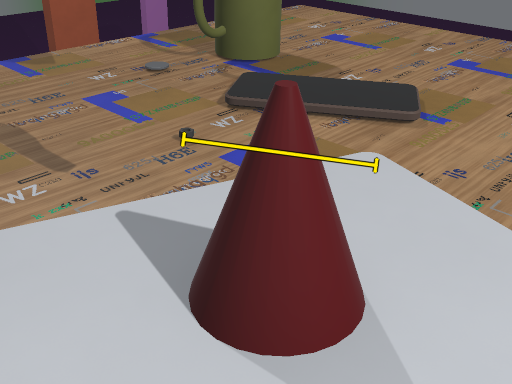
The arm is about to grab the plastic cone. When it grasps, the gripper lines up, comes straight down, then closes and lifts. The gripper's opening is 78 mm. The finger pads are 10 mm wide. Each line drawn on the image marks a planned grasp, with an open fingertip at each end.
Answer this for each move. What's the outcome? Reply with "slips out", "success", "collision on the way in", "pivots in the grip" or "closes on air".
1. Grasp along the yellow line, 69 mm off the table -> success
